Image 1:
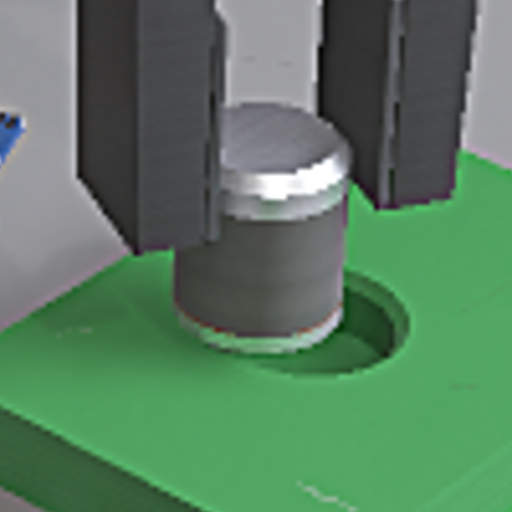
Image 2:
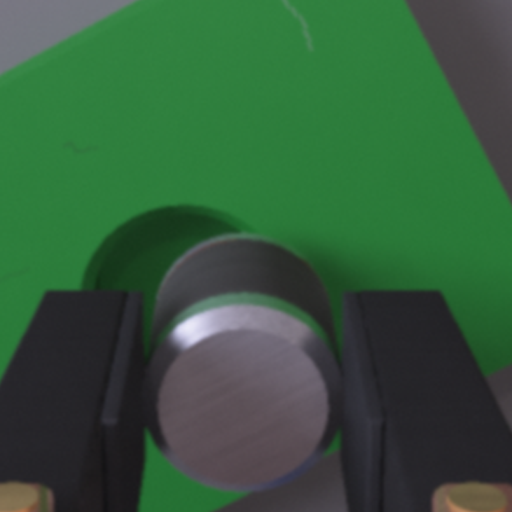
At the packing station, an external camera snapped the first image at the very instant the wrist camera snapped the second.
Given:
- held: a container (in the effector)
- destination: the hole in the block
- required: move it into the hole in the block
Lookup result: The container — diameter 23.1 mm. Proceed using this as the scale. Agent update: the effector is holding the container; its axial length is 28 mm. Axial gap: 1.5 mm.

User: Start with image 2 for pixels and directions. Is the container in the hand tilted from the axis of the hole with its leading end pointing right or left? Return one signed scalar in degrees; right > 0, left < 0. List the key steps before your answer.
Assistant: Leading end at [243, 310]
20 mm back along its center line: [243, 375]
If it were straight, that would be at [243, 375]
The difference has a component of 0.0 px right
At about 8.45 px/mm, that's 0.0 / 8.45 = 0.0 mm
Its tail end leans asin(0.0 / 20) = 0° that way
So: 0
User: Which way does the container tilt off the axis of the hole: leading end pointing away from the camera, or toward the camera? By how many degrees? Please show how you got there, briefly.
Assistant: Leading end at [243, 310]
20 mm back along its center line: [243, 375]
If it were straight, that would be at [243, 375]
The difference has a component of 0.0 px away from the camera
At about 7.82 px/mm, that's 0.0 / 7.82 = 0.0 mm
Its tail end leans asin(0.0 / 20) = 0° that way
So: 0°
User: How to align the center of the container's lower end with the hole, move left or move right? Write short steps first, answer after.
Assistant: Leading end at [243, 310], hole at [185, 306]
Gap along the axis ≈ 1.5 mm
Pushed straight in, it lands at [243, 306]
Its miss has a component of 57.6 px right
Scale that way ≈ 7.49 px/mm
Offset = 57.6 / 7.49 = 7.7 mm
So: Left
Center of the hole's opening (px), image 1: [306, 318]
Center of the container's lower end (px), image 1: [255, 318]
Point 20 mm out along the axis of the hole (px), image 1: [314, 192]
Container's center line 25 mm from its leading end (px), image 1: [264, 160]
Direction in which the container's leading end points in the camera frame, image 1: [-0.04, 0.90, 0.42]
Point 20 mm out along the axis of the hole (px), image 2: [178, 370]
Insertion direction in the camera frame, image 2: [0.00, -0.23, 0.97]
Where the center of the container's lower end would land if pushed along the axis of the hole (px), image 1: [254, 327]
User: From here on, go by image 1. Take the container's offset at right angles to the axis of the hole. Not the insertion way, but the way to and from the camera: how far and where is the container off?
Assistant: 3.3 mm too close to the camera
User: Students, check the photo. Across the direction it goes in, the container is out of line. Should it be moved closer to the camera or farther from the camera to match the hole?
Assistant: Farther
